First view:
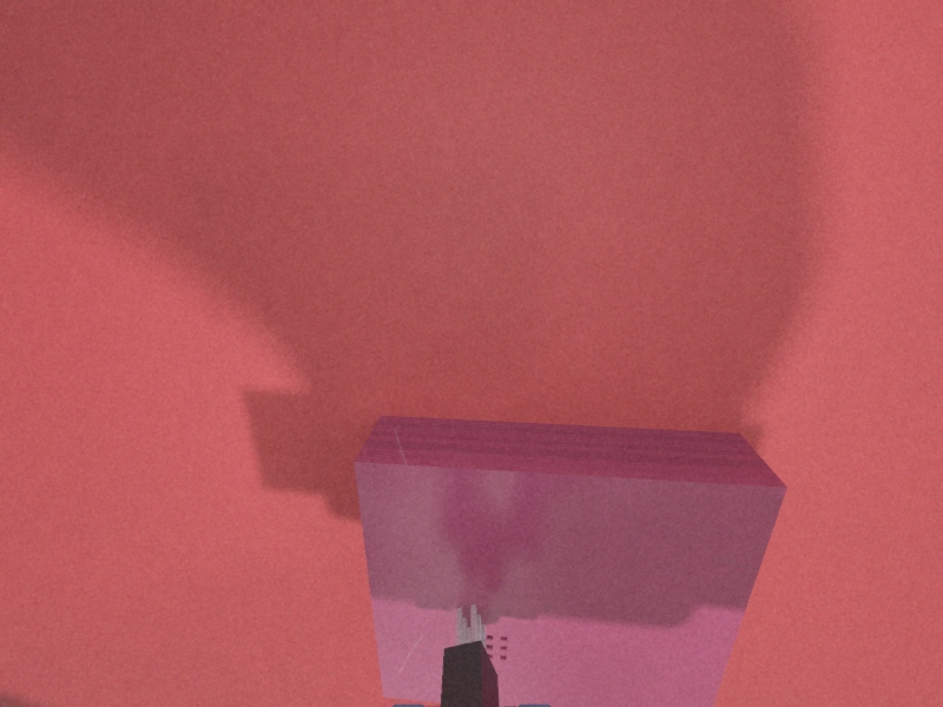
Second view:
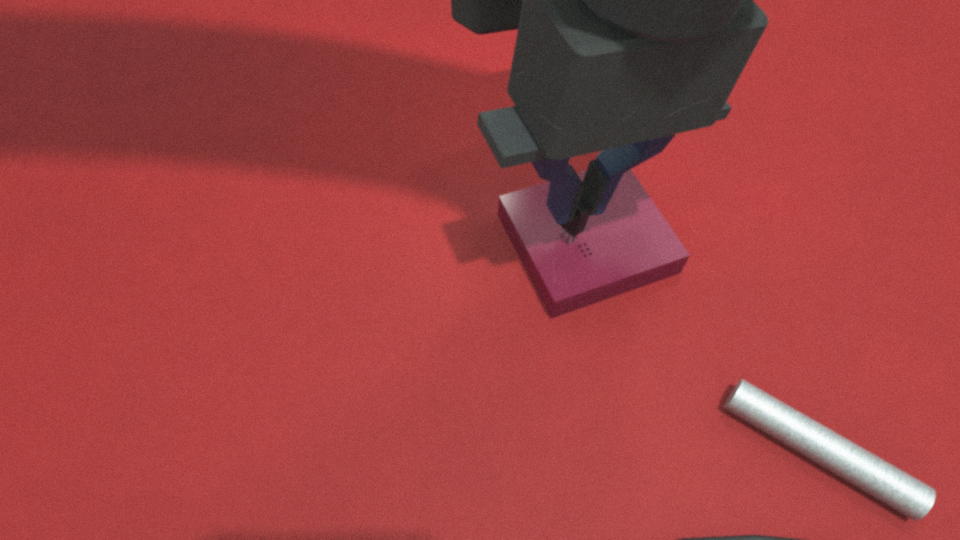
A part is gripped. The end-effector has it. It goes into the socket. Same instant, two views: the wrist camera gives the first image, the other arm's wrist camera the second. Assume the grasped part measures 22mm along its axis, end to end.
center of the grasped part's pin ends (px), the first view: (471, 617)
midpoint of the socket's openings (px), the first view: (496, 648)
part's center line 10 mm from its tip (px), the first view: (471, 679)
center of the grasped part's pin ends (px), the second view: (567, 238)
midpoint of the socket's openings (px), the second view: (585, 249)
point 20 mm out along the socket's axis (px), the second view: (593, 220)
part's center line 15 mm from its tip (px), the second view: (575, 215)
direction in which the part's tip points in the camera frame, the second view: [-0.10, 0.57, 0.81]
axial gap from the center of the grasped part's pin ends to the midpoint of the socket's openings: 0.3 mm
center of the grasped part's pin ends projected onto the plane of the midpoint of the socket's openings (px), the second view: (567, 238)
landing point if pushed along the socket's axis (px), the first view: (471, 616)
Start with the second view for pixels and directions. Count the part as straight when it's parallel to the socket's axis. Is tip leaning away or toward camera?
toward
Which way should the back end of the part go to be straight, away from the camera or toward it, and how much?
Toward the camera, 4 degrees.
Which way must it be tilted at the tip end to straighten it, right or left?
right
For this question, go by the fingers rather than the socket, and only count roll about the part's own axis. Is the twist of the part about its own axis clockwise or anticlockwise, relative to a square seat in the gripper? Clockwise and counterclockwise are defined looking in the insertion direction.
anticlockwise
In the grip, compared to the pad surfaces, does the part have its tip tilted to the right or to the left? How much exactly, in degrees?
0°
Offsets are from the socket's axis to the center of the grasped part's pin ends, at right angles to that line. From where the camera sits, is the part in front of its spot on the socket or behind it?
behind
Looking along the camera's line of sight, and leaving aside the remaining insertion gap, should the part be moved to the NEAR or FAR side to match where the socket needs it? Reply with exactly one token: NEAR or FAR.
NEAR
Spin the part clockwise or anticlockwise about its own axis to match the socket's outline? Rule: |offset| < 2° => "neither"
clockwise
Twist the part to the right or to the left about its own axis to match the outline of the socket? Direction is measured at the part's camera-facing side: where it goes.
left
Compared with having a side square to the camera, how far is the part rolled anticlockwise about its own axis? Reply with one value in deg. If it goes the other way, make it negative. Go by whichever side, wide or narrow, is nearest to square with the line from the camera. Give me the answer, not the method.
-30
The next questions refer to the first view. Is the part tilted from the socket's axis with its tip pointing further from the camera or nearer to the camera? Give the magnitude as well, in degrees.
1° further
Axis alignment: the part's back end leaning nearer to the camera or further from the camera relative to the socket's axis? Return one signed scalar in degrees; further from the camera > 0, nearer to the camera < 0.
-1
